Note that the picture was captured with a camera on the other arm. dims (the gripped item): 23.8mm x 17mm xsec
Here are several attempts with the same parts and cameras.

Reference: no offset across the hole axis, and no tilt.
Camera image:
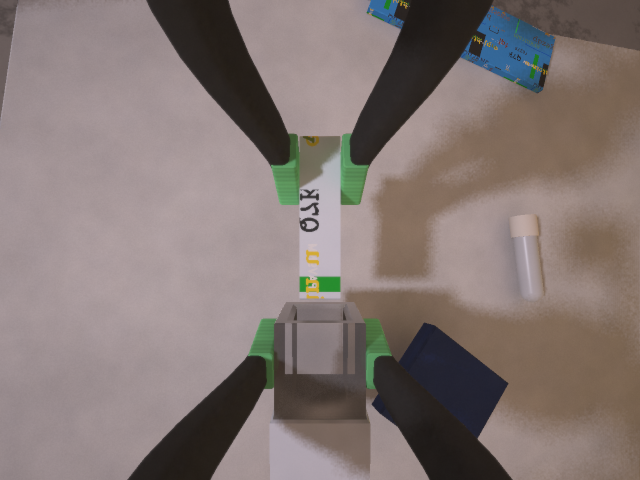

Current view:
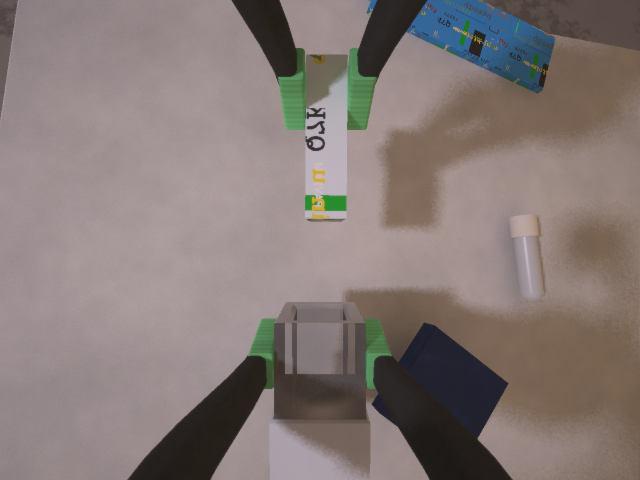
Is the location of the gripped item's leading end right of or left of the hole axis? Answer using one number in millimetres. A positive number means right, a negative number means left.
2.4
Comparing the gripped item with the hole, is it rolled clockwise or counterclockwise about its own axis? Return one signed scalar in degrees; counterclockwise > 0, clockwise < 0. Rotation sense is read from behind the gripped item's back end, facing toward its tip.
0.0
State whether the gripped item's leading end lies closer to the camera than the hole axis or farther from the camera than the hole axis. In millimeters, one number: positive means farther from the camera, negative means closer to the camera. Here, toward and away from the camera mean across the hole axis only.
0.0
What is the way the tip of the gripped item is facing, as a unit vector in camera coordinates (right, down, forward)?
[-0.01, 1.00, 0.01]

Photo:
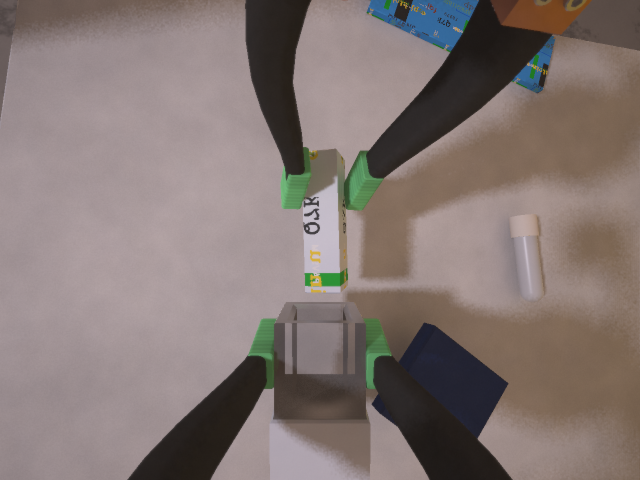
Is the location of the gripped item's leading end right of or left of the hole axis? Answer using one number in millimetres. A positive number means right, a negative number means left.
3.7
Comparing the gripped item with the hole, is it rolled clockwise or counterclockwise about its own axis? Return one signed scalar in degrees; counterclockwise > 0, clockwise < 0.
-13.3
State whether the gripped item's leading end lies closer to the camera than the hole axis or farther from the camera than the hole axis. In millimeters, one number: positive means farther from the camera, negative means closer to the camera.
19.8
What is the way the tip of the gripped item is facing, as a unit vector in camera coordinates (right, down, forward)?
[0.03, 1.00, 0.02]

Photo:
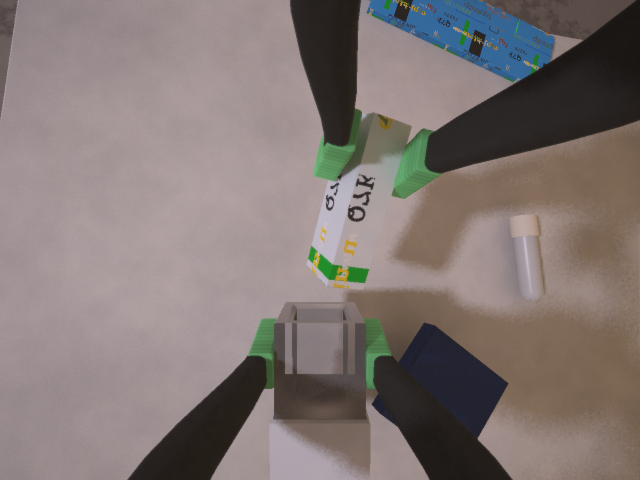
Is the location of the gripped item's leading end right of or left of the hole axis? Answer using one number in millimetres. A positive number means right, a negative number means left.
5.8
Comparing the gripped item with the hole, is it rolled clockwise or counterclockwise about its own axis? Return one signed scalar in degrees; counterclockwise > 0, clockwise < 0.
24.2
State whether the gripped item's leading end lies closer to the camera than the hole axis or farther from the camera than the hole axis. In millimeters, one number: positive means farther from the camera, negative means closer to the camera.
-3.8
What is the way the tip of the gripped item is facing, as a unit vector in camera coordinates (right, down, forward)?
[-0.25, 0.94, 0.21]

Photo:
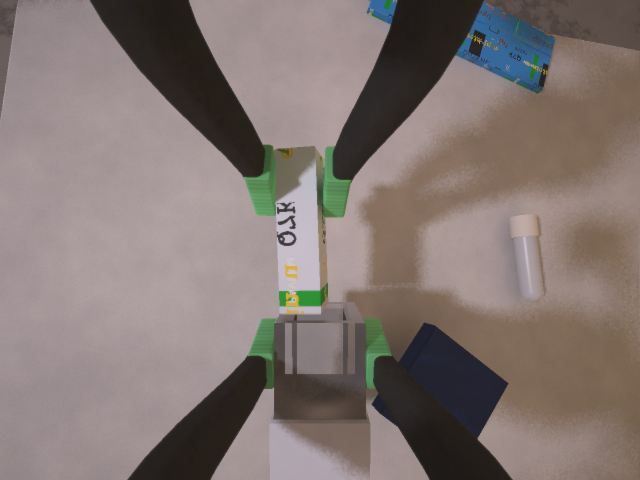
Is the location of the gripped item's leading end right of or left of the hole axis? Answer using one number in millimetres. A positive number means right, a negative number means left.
-6.3
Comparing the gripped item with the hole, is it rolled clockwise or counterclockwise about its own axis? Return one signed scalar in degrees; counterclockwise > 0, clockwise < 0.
-8.5
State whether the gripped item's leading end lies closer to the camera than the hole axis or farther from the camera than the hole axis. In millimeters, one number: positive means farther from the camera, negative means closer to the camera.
-3.2
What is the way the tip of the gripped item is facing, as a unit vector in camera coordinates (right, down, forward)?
[0.03, 1.00, 0.01]
